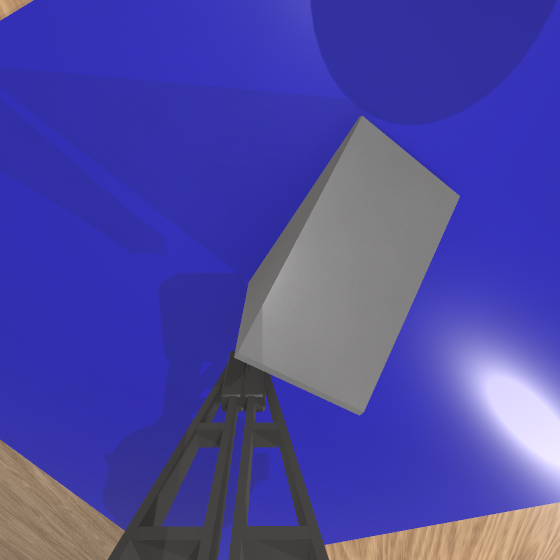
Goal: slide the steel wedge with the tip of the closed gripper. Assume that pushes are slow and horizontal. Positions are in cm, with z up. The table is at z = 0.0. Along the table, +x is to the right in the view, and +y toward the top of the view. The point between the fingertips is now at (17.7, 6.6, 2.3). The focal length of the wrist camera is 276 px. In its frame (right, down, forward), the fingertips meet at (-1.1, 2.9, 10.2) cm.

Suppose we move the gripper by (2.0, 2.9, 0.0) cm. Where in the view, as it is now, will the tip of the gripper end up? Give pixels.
(306, 288)

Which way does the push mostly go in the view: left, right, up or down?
up

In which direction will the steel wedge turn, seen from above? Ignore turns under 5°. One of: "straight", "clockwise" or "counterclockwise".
clockwise

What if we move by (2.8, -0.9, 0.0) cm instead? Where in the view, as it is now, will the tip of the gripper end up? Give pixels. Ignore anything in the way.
(322, 376)

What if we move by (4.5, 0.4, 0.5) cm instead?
(377, 357)

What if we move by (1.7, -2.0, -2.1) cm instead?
(290, 358)
